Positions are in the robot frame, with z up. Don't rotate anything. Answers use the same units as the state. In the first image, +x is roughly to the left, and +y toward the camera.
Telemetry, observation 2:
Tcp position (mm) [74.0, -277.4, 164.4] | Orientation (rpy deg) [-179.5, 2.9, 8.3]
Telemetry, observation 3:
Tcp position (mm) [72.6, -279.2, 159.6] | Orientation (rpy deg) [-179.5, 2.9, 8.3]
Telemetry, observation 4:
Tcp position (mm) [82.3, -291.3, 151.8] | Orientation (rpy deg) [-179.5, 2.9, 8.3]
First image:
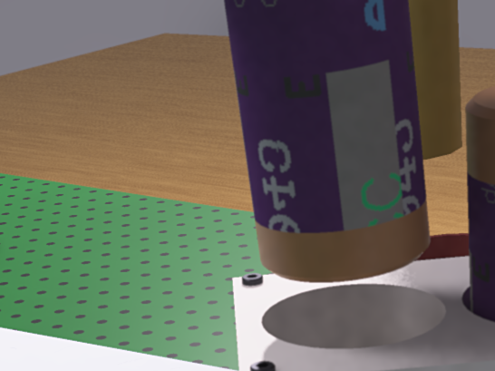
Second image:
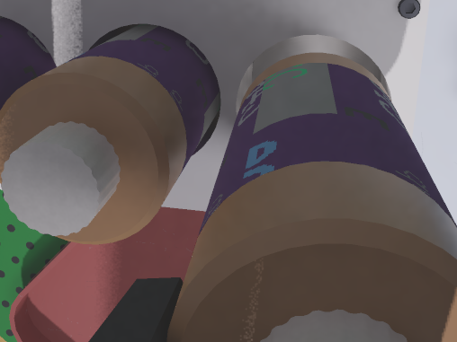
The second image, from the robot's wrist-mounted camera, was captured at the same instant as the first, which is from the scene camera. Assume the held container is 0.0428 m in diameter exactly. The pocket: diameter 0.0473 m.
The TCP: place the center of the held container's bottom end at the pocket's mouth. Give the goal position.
[81.3, -292.4, 135.7]

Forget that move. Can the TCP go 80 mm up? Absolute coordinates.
[82.3, -291.3, 231.8]

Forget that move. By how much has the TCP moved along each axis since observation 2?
[8.3, -13.9, -12.6]
